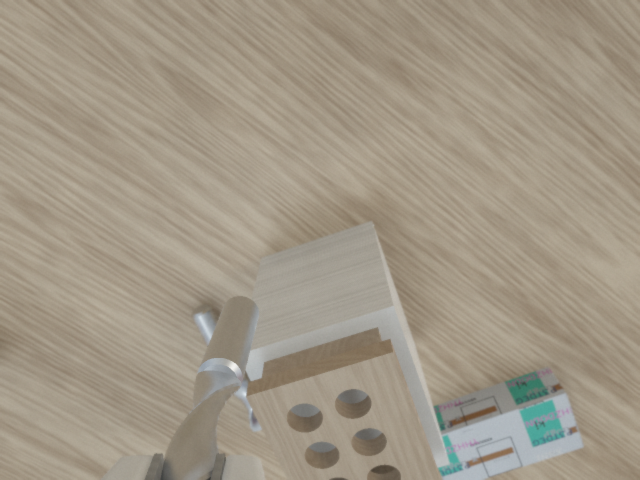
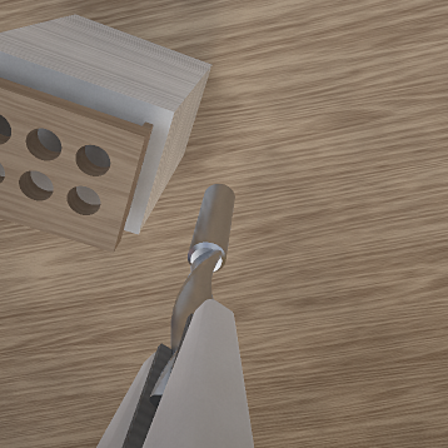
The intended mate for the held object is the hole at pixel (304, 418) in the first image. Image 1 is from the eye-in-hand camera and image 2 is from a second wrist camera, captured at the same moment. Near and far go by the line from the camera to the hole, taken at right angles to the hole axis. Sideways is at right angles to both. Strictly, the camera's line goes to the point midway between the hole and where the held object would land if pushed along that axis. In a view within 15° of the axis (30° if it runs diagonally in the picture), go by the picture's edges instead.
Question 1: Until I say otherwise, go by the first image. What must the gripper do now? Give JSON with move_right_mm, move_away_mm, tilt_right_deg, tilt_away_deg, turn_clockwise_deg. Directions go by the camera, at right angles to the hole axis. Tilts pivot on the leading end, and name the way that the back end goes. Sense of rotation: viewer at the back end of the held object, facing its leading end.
{"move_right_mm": 23.4, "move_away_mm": 37.2, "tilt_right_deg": 1, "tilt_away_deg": 3, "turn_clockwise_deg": 0}
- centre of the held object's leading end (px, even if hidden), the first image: [241, 310]
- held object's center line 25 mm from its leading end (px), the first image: [226, 356]
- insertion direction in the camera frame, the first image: [0.00, -0.38, 0.93]
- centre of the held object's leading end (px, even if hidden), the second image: [219, 195]
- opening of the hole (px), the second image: [93, 160]
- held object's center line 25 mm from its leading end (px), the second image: [210, 238]
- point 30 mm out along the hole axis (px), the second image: [48, 205]
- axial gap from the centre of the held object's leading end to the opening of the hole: 1.4 mm
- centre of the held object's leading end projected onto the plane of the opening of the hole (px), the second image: [220, 193]
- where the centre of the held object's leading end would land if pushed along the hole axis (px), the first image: [242, 308]
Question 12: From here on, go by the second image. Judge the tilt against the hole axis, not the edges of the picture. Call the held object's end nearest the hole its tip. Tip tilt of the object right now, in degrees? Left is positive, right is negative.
+3°
